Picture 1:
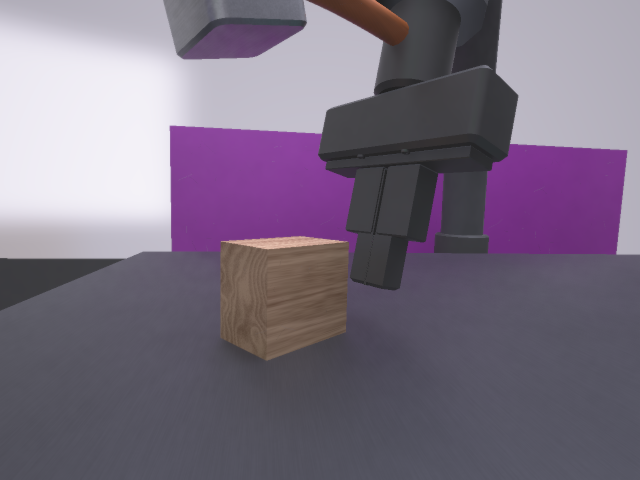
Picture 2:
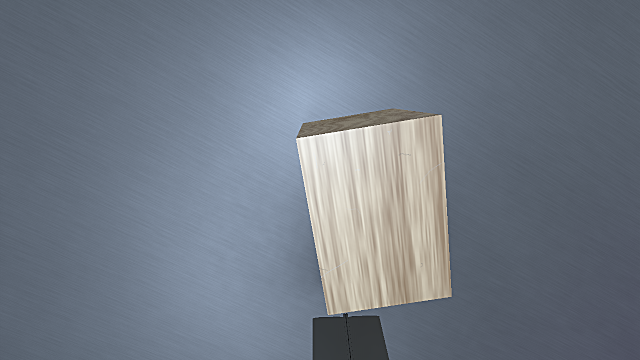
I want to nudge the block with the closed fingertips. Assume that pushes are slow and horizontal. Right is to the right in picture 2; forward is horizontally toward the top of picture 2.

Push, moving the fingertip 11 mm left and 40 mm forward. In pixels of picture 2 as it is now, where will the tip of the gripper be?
(319, 237)

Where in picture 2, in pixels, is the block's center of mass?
(365, 196)

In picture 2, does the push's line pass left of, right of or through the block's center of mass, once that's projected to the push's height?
Left of it

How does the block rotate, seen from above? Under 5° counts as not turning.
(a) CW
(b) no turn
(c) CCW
a

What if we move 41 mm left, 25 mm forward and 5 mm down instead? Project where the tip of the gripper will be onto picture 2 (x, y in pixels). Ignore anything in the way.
(243, 267)

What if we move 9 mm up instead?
(347, 341)
